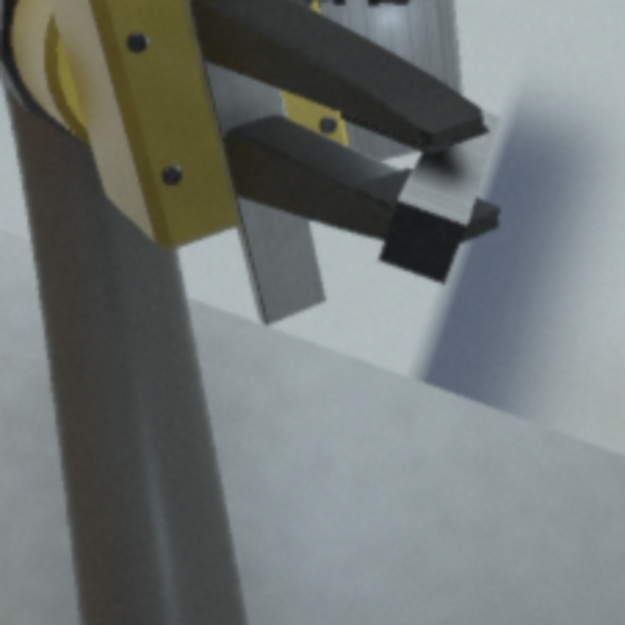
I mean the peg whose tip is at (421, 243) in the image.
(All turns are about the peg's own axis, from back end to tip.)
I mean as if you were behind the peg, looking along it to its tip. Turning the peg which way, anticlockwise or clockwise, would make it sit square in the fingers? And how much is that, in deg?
Clockwise, 27 deg
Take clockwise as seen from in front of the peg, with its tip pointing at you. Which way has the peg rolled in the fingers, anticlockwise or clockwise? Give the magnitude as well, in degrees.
Clockwise, 27 deg
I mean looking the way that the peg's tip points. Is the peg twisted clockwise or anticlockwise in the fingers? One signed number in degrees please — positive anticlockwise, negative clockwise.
27
